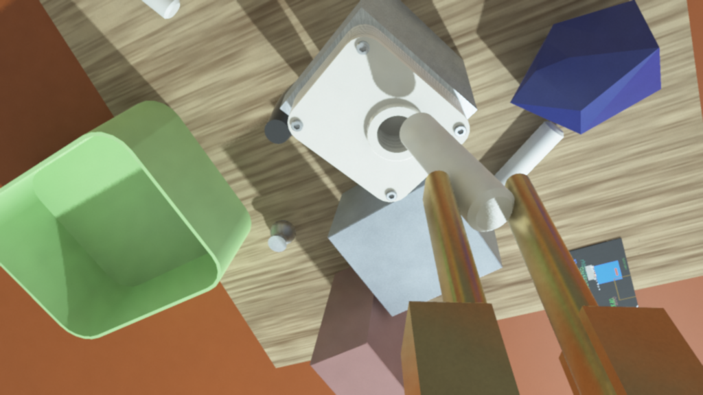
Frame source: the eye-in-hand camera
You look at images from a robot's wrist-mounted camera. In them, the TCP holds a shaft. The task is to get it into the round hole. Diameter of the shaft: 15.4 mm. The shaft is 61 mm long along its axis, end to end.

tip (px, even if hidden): [416, 129]
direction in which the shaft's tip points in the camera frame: [-0.27, -0.52, 0.81]
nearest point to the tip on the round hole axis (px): [398, 146]
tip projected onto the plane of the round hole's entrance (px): [414, 117]

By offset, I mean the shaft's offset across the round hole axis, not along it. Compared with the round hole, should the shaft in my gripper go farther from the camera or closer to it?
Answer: It should go farther from the camera.

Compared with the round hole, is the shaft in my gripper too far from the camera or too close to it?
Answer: It's too close to the camera.

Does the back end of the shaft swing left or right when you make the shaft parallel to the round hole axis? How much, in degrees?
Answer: left, 17°

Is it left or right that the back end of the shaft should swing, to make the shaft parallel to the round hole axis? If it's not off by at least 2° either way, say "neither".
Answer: left
